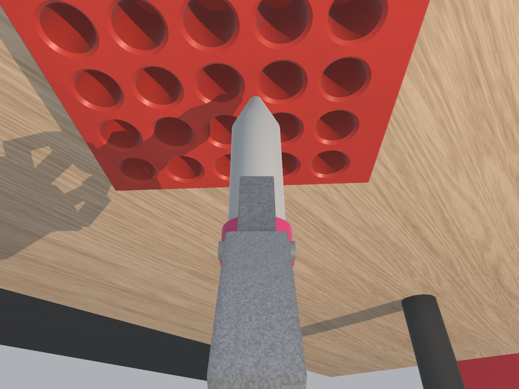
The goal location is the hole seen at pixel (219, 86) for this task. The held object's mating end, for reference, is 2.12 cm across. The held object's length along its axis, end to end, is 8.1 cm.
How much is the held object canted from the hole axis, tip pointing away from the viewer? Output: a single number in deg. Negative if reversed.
-5.1

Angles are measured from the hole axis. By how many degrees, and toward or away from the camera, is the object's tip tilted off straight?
5.1 degrees, toward the camera.

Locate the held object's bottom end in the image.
(255, 100)

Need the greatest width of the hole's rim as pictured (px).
46

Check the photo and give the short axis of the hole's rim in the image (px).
38

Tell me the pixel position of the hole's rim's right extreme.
(241, 87)

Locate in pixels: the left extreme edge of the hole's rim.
(196, 84)

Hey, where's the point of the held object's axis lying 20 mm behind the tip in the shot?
(256, 132)

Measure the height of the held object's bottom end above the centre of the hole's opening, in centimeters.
0.96

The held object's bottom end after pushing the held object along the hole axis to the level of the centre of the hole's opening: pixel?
(255, 87)

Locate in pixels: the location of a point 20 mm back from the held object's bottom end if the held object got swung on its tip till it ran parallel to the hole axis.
(255, 129)
